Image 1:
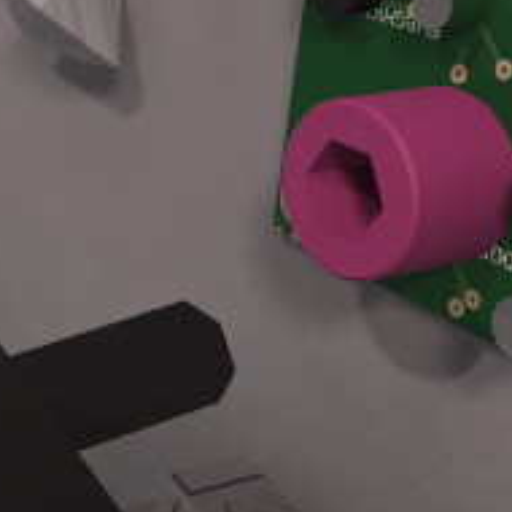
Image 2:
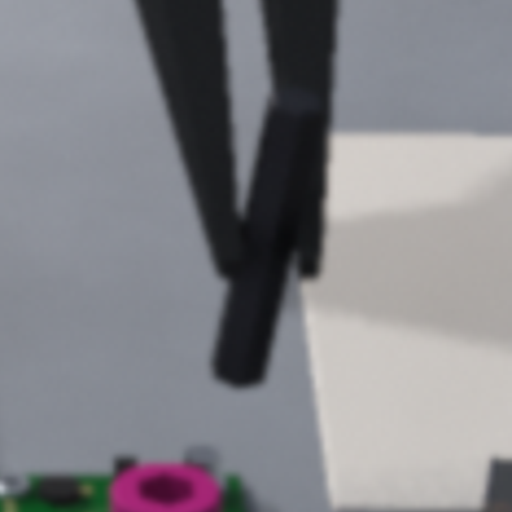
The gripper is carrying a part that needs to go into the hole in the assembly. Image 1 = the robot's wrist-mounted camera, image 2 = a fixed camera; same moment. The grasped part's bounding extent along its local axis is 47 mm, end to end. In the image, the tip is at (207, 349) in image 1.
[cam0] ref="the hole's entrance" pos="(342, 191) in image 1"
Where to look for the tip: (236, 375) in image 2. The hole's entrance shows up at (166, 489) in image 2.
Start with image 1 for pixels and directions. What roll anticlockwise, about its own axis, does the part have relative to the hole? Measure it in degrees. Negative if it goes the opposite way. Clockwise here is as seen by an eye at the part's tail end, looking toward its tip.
1
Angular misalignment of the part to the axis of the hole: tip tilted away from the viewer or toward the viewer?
toward
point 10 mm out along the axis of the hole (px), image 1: (252, 206)
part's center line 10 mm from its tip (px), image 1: (103, 383)
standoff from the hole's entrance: 16.9 mm
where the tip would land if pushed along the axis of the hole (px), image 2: (232, 473)
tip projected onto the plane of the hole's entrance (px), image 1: (361, 316)
